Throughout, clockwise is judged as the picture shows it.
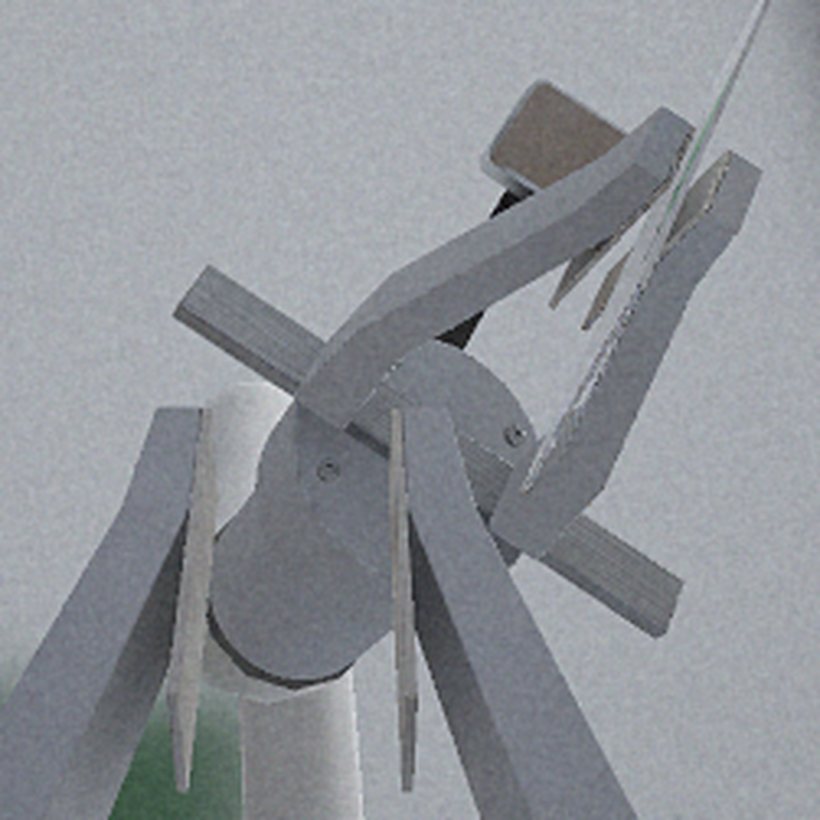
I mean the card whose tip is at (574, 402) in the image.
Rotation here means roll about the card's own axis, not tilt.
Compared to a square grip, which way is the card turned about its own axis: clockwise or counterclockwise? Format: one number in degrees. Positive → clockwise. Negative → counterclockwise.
-11

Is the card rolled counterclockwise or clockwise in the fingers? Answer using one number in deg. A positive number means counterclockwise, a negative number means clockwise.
11
